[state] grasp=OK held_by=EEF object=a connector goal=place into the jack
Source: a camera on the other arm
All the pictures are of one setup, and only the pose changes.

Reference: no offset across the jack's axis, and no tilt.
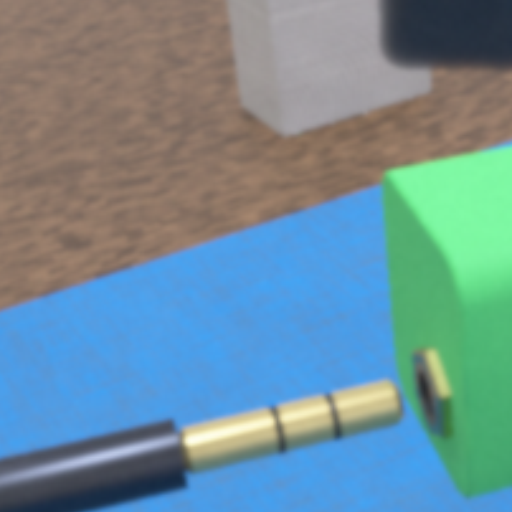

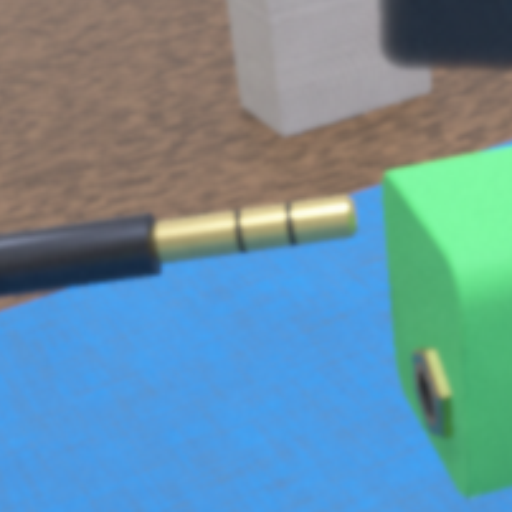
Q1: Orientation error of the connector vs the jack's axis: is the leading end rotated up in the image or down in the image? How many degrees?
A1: Down, 5°

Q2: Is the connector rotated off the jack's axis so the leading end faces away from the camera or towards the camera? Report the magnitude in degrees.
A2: Towards, 15°

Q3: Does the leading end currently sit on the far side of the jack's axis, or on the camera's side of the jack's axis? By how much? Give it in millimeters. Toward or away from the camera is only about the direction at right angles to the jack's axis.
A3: Far side, 15.6 mm
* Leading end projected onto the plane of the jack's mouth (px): [360, 214]
